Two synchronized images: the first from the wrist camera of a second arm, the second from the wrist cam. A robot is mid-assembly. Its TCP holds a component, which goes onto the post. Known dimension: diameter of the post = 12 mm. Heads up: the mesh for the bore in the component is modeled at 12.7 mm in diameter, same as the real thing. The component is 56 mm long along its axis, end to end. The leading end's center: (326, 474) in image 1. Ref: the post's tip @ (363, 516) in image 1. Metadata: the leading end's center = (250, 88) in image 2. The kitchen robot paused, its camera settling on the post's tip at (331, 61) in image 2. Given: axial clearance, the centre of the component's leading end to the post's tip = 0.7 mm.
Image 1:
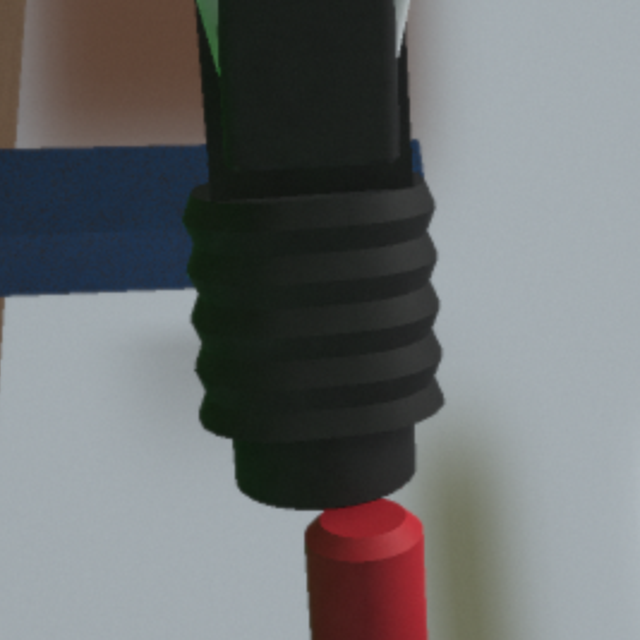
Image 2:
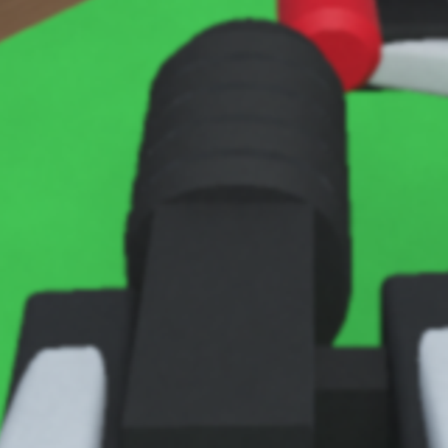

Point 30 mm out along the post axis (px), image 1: (348, 226)
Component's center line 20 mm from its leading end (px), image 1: (315, 293)
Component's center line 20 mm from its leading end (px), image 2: (242, 205)
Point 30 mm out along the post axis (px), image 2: (352, 242)
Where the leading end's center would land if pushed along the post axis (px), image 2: (250, 85)
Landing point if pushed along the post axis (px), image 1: (327, 479)
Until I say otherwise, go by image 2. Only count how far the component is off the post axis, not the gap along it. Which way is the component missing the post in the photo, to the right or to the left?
It's missing it to the left.
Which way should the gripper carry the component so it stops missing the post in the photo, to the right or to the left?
It should carry it to the right.
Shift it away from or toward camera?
Toward
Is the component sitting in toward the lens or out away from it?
out
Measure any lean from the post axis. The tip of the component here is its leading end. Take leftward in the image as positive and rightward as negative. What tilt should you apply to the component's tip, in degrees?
3.1°
